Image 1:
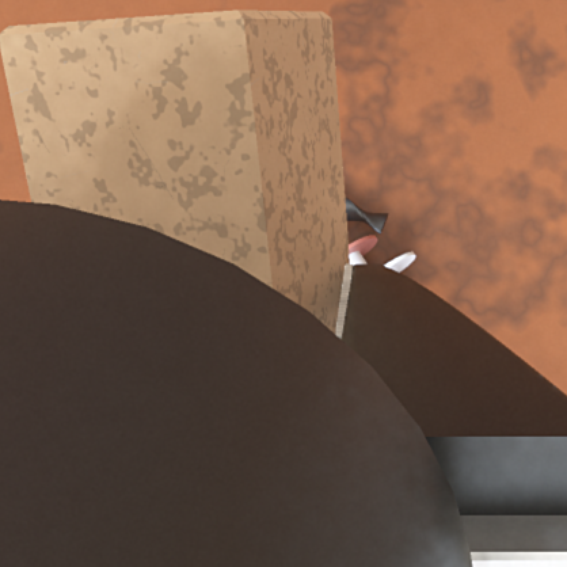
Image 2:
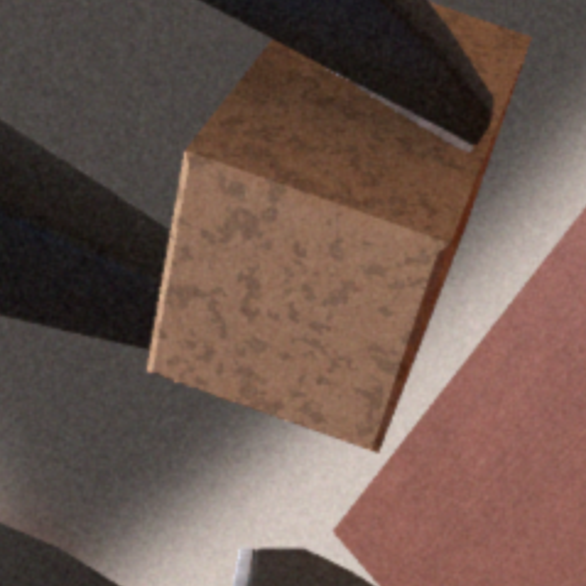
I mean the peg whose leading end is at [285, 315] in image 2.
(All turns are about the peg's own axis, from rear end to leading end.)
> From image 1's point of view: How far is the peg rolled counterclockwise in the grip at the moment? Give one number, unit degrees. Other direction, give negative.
-13.8
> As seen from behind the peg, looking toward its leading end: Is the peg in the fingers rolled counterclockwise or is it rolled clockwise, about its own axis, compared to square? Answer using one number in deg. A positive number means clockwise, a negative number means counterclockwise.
13.8
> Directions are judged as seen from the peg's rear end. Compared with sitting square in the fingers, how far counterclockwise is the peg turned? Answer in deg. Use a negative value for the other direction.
-13.8
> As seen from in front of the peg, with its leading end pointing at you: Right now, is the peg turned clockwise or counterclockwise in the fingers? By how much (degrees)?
13.8° counterclockwise
